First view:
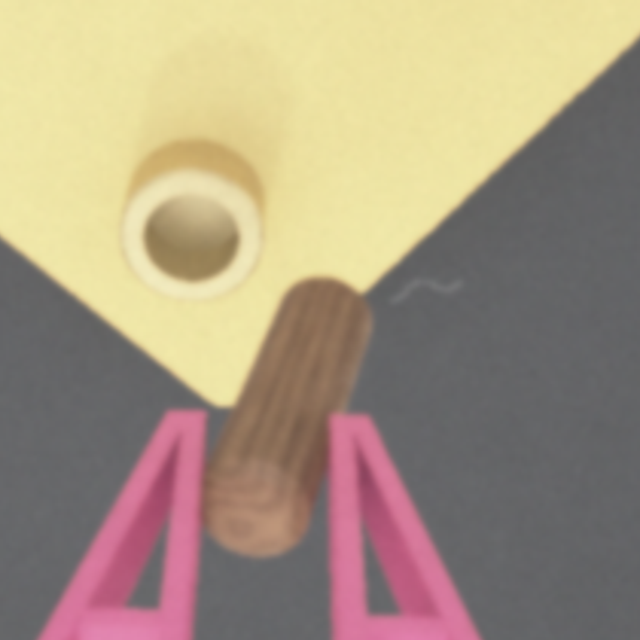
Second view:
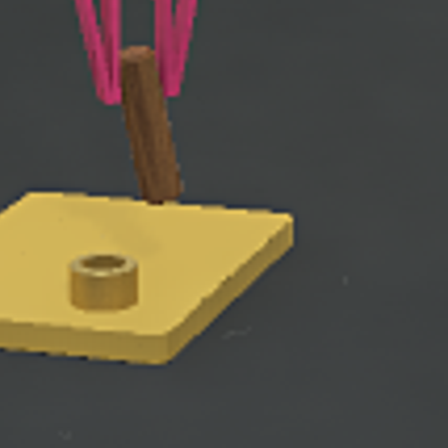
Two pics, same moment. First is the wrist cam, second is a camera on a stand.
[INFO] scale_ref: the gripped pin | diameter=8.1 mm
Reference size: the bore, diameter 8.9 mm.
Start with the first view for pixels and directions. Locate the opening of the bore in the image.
(191,238)
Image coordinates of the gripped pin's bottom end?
(326,314)
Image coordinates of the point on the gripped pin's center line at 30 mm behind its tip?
(250,511)
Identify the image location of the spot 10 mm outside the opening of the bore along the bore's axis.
(185,288)
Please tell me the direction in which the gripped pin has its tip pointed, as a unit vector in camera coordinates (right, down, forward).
[0.22, -0.48, 0.85]
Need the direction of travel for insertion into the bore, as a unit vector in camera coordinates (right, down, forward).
[0.03, -0.49, 0.87]
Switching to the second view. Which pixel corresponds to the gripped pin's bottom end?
(162,198)
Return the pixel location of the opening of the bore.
(103,262)
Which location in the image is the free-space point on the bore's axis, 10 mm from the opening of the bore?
(102,213)
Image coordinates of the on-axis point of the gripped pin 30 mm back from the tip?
(132,53)
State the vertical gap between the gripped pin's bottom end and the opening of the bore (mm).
11.8 mm
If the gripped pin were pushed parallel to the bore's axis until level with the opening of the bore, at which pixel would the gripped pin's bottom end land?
(163,256)
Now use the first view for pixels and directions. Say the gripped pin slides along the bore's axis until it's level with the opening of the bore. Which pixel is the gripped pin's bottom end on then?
(323,253)
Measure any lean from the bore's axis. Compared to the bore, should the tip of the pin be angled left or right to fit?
Left.
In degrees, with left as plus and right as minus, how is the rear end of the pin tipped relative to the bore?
+11°
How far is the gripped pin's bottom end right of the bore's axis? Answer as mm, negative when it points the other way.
12.0
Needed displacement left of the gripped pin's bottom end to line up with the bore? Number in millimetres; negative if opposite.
12.0
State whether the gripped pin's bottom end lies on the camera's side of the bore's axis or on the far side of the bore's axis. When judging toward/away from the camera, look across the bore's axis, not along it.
far side
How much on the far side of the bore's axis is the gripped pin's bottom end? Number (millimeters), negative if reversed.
0.9
